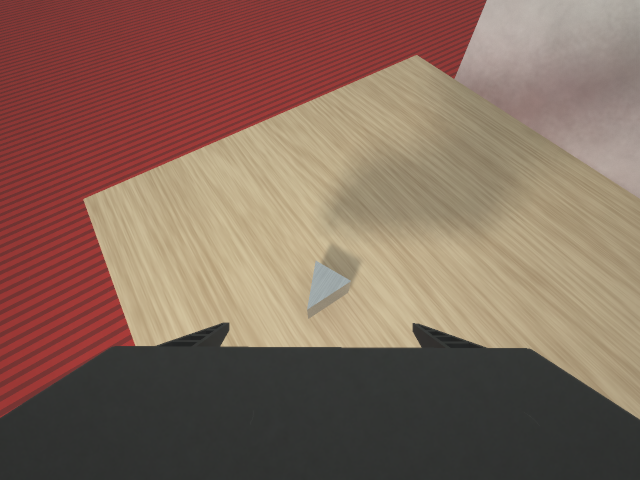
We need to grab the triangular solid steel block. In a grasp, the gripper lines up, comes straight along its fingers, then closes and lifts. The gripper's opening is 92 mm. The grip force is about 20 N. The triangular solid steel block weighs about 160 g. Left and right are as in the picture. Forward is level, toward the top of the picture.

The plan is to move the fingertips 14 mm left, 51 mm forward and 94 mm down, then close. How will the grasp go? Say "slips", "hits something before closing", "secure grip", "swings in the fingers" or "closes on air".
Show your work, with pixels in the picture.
Open fingertips: (252, 291) and (357, 291)
Their height above the table: 12 mm
Way in: clear.
The fingers overlap it by 22 mm from their tips.
Width at the pads: 18 mm
Once gripped, the pads press on it about 25° from head-on.
Weight: about 160 g
Center of mass: (324, 289)
The pads can hold that.
Answer: secure grip

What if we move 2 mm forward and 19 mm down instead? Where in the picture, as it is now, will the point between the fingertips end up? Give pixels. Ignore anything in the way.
(320, 330)

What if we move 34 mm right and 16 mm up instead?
(395, 318)

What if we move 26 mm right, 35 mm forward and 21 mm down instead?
(361, 276)

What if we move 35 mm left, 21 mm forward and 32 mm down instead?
(265, 305)

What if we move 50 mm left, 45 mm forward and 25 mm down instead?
(244, 265)

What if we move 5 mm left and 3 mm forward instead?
(310, 320)

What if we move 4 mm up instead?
(320, 325)
